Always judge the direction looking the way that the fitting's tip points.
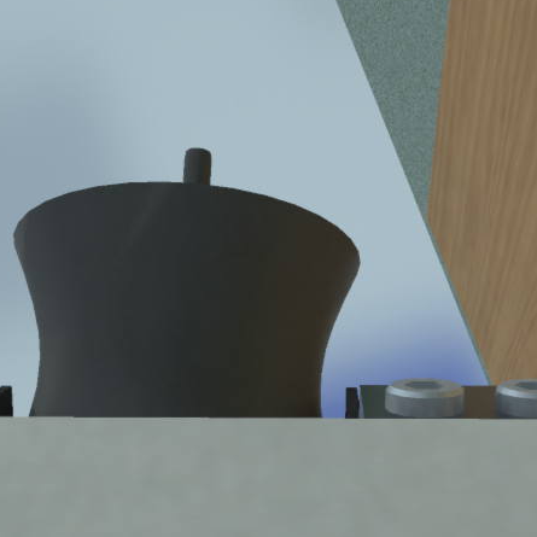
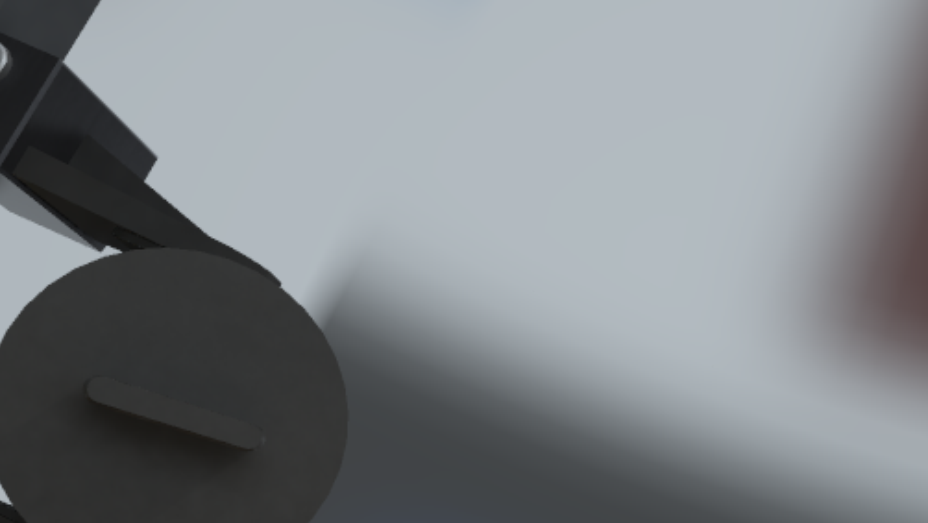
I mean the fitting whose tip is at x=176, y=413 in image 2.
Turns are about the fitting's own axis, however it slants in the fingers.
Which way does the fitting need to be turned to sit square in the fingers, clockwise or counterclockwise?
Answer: Counterclockwise

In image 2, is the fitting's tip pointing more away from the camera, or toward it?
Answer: Toward

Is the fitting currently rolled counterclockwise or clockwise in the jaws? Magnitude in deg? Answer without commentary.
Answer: Clockwise, 9 degrees
